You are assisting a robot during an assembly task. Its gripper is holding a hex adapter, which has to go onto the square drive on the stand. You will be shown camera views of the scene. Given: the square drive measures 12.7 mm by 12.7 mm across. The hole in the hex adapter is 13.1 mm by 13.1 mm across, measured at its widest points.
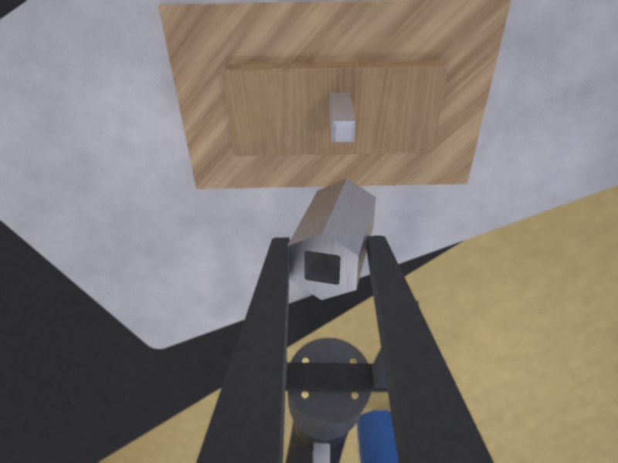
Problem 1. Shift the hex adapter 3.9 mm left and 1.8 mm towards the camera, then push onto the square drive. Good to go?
Not yet. That move goes the wrong way. Tilt the hex adapter's rear end 13.7 degrees right and 8.7 degrees away from the camera, pivoting on its leading end. Shift the hex adapter 3.9 mm right and 1.8 mm towards the camera. Then push it straight on.
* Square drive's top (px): (343, 133)
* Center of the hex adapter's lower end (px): (345, 208)
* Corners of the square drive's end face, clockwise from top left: (334, 124), (353, 124), (352, 142), (334, 142)
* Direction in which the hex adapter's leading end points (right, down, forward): [0.25, -0.53, 0.81]
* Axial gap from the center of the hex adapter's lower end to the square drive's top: 68.3 mm
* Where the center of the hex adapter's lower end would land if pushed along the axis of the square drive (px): (337, 137)
